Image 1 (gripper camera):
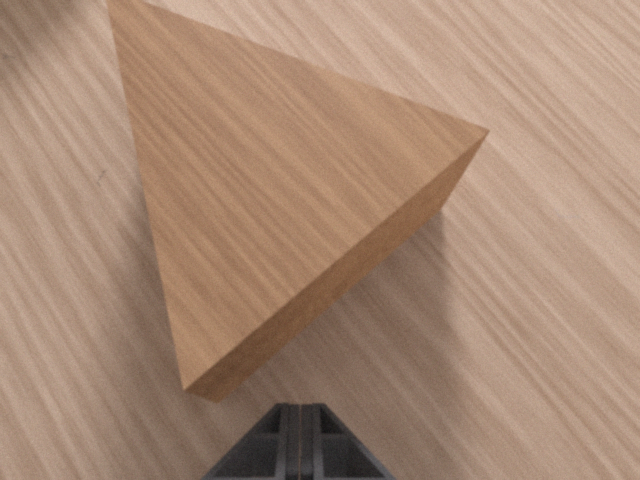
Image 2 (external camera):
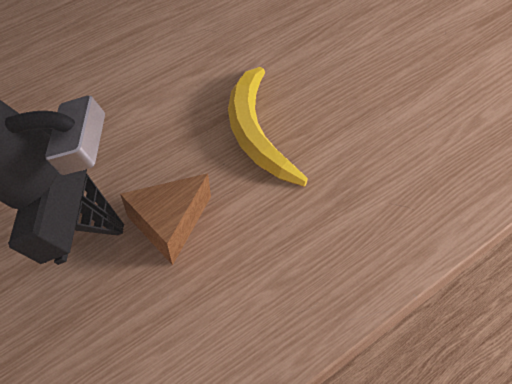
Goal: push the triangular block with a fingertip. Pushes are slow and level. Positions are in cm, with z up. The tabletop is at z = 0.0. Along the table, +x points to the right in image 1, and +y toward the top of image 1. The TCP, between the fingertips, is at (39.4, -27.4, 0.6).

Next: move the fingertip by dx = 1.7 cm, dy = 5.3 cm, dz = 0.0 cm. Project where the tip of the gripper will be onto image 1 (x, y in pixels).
(371, 201)

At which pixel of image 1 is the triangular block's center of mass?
(265, 194)

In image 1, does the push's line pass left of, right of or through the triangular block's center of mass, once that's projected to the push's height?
Right of it

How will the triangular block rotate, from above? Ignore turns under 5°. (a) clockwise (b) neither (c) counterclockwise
c
